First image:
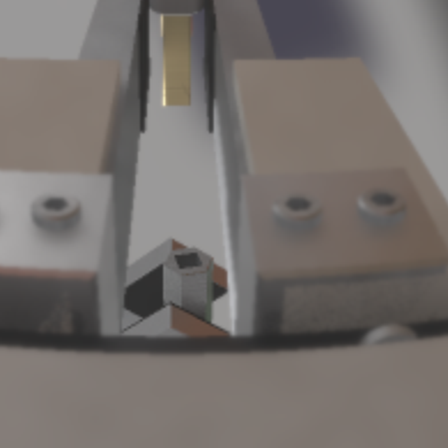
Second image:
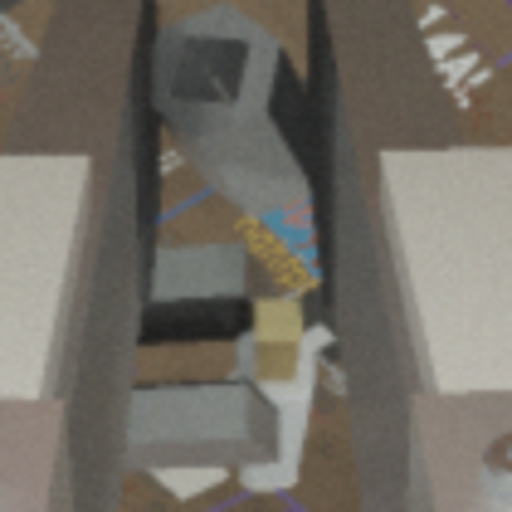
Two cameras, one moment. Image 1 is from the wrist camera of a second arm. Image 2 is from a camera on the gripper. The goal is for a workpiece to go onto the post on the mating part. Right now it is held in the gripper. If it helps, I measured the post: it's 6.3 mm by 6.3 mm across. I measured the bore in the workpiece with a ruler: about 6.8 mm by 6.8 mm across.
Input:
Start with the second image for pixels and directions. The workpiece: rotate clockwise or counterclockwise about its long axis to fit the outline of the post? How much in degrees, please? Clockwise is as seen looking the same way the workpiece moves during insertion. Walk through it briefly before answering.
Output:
Across its leading end, its midline runs from (212, 151) to (322, 164)
Matched to the post, that would run from (211, 163) to (323, 152)
So it's rolled about 13° clockwise
So: Counterclockwise, 13°
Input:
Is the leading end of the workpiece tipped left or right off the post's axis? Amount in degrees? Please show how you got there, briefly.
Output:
Leading end at (266, 158)
20 mm back along its center line: (222, 88)
If it were straight, that would be at (269, 86)
The difference has a component of 46.7 px left
At about 10.12 px/mm, that's 46.7 / 10.12 = 4.6 mm
Its tail end leans asin(4.6 / 20) = 13° that way, so its leading end points right
So: Right, 13°
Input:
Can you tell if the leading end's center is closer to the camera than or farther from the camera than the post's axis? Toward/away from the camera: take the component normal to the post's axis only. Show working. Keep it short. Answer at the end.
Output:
The second image: leading end at (266, 158), post at (278, 320)
The first image: leading end at (188, 260), post at (176, 97)
Let g be the gap along the axis, d the offset away from the second image's camera, and s the offset to the right in the second image
s ≈ -2.6 mm
In the second image it looks 17.8 mm out along the axis: 0.26 g + 0.97 d + 0.02 s = 17.8
In the first image it looks 47.0 mm out along the axis: 0.79 g - 0.05 d - 0.61 s = 47.0
Solving: g = 57.7 mm, d = 2.9 mm
So: Farther
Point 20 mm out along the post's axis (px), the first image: (176, 159)
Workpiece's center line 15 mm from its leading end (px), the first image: (188, 300)
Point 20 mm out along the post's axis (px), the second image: (281, 281)
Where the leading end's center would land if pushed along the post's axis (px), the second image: (261, 299)
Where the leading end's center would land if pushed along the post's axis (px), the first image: (190, 103)
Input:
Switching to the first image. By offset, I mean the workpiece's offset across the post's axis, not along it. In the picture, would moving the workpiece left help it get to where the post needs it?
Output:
Yes
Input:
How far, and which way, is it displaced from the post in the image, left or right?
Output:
3.2 mm right
